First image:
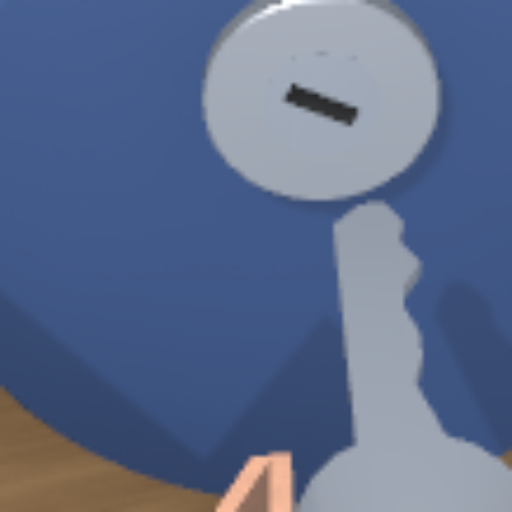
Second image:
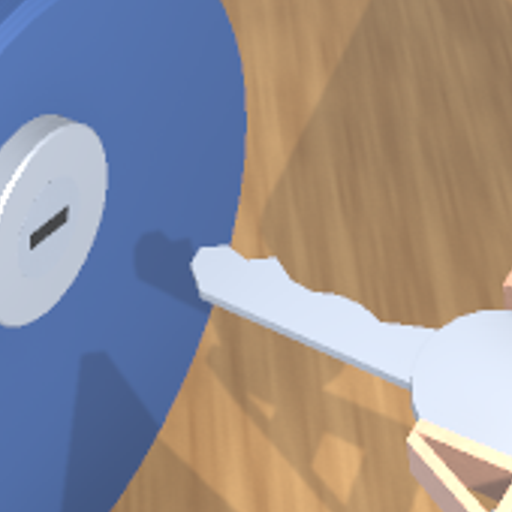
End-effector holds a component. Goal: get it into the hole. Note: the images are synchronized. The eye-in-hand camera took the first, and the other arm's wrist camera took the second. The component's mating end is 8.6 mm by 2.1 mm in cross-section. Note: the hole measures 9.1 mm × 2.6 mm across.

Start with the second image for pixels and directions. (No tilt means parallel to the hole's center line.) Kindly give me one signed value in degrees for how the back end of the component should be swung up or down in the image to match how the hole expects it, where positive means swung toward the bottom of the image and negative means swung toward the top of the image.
-2°

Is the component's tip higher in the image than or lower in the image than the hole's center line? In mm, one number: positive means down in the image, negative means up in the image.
-3.2

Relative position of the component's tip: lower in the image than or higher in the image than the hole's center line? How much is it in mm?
Higher, 3.2 mm

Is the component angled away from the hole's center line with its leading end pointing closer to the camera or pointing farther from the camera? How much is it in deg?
Closer, 7 deg

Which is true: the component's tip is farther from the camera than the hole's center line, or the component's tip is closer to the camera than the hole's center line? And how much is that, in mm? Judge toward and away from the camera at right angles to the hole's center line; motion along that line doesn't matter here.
Farther, 3.8 mm

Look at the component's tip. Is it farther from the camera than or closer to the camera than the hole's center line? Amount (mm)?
Farther, 3.8 mm

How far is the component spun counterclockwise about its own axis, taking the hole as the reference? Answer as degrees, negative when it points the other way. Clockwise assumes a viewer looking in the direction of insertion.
27

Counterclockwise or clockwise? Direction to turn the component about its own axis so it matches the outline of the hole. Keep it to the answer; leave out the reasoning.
Clockwise
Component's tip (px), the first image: (371, 210)
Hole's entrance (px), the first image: (321, 105)
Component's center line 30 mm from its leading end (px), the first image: (401, 430)
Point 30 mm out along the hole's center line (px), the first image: (334, 253)
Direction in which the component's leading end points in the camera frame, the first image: [-0.07, -0.72, 0.69]
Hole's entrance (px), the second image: (48, 227)
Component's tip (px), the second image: (196, 259)
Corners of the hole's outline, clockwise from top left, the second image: (29, 235), (68, 204), (67, 220), (29, 251)
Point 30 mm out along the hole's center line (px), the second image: (244, 305)
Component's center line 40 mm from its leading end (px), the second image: (485, 385)
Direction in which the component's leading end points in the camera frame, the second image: [-0.82, -0.42, 0.39]
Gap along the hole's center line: 19.8 mm
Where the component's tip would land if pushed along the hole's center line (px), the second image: (69, 210)
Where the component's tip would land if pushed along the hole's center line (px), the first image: (359, 117)
